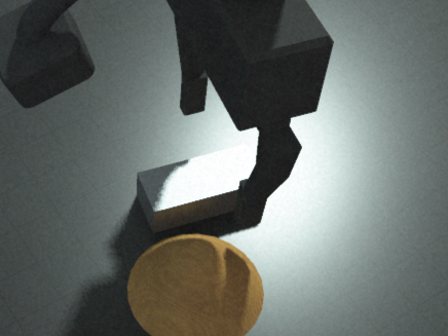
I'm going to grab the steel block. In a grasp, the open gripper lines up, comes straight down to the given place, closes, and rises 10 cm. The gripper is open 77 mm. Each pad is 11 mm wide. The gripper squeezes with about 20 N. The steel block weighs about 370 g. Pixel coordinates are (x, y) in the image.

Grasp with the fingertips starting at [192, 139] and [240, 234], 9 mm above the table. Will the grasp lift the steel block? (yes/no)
yes
